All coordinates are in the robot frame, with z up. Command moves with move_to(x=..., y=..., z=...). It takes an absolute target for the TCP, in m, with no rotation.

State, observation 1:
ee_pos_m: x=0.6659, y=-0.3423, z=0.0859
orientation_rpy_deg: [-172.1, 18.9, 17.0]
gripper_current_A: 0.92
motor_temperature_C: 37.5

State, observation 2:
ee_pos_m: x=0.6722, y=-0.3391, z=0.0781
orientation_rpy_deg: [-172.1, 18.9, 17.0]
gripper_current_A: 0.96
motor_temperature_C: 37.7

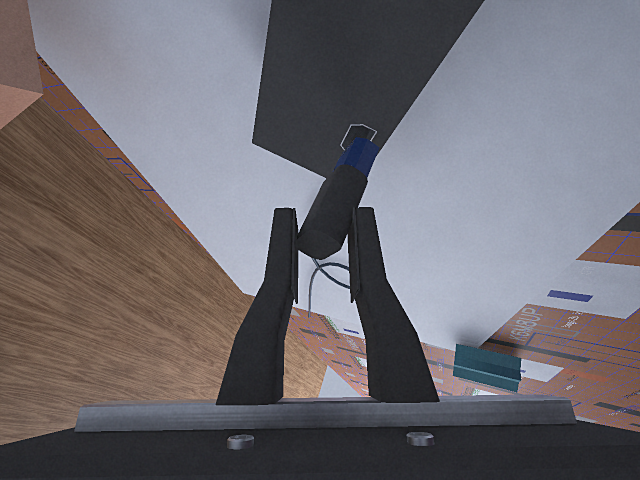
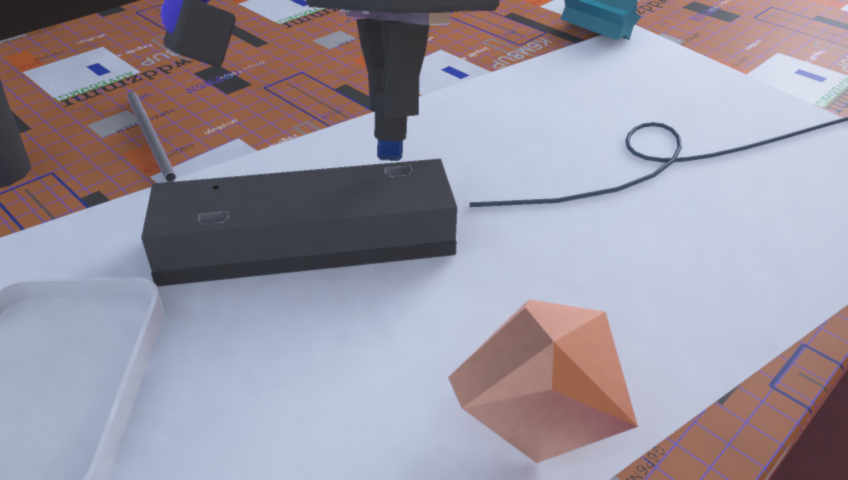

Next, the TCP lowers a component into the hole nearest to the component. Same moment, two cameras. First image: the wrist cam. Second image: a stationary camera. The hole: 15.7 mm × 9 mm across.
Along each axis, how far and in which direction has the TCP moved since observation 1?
x=0.0063, y=0.0032, z=-0.0078
